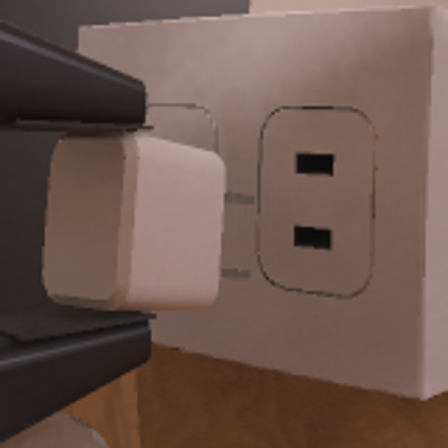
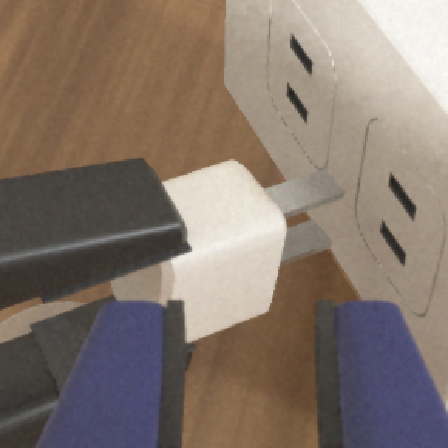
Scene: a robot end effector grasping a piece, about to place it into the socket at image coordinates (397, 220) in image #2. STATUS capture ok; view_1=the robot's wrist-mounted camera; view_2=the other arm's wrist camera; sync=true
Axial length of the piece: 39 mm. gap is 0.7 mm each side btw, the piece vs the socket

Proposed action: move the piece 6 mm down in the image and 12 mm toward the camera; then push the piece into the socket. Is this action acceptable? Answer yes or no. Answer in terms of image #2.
No. Swing the piece's rear end 9.5° away from the camera, pivoting on its tip. Twist it 2.4° clockwise, as seen from its rear end. Then make that move, and guide it straight in.
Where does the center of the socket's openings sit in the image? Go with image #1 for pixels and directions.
[313, 201]
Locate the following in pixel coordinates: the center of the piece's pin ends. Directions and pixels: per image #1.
[239, 237]
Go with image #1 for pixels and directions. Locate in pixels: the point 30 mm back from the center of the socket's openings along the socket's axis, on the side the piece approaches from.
[190, 207]
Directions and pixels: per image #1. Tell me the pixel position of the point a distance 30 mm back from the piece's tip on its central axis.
[122, 222]
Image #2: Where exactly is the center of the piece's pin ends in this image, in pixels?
[329, 208]
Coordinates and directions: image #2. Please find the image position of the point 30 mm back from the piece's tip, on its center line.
[182, 261]
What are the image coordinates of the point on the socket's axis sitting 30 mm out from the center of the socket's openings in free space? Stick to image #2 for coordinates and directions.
[236, 280]
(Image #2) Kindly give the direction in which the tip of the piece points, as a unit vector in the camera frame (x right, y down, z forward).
[0.85, -0.30, 0.44]
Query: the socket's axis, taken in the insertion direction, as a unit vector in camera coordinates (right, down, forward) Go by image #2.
[0.90, -0.32, 0.29]
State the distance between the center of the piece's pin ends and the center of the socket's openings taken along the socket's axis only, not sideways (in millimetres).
6 mm
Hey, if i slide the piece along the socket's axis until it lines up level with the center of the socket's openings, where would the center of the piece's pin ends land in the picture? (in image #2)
[359, 197]
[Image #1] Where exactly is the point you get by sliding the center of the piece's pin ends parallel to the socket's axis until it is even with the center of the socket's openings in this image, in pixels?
[261, 234]
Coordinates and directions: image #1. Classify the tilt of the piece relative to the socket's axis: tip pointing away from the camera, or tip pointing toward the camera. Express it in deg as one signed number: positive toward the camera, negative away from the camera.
-6.3
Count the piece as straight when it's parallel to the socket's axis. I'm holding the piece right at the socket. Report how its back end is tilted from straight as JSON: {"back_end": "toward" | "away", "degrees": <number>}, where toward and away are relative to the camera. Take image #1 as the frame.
{"back_end": "toward", "degrees": 6.3}
